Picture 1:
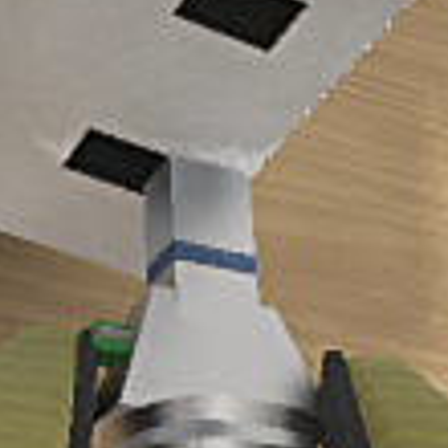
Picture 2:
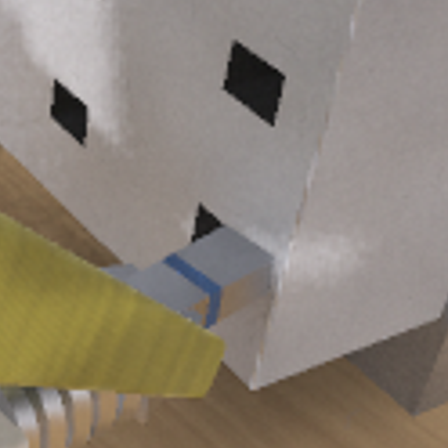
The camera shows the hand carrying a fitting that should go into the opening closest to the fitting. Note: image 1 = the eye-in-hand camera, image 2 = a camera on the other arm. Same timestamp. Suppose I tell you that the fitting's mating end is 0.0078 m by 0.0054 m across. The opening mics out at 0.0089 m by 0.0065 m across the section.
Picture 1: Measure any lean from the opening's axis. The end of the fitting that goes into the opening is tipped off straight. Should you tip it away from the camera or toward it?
away
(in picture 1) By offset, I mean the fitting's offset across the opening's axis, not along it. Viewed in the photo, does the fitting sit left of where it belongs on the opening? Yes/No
No
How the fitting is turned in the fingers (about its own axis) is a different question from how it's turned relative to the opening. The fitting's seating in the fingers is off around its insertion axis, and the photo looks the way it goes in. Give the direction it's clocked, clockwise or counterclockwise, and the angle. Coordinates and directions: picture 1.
clockwise, 21°
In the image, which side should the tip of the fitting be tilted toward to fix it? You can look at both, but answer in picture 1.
Right
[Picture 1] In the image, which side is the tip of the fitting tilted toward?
Left
